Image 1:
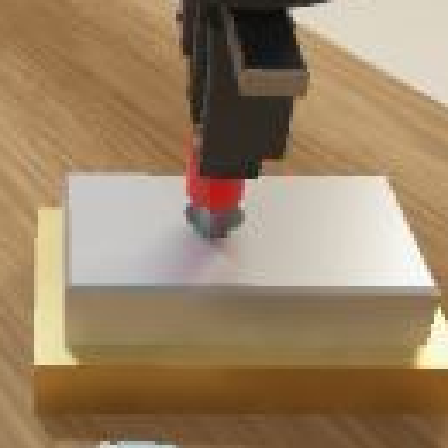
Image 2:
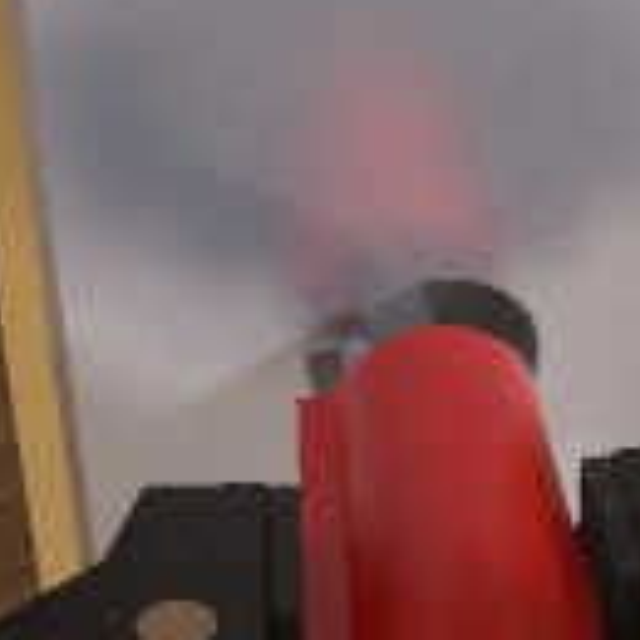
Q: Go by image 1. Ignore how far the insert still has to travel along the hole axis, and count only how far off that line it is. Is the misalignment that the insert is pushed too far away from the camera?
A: No
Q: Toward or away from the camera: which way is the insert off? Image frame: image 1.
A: Toward the camera
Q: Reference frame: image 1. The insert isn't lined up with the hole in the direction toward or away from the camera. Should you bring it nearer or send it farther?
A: Farther
